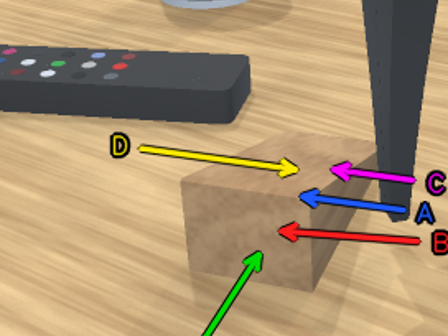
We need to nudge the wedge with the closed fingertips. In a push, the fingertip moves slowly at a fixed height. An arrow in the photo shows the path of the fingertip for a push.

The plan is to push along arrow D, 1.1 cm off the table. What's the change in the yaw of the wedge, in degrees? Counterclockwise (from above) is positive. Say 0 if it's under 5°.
-26

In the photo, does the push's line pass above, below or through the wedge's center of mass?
Above it

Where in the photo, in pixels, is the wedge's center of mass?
(284, 195)

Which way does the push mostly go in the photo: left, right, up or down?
right

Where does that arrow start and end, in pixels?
From (141, 148) to (295, 169)
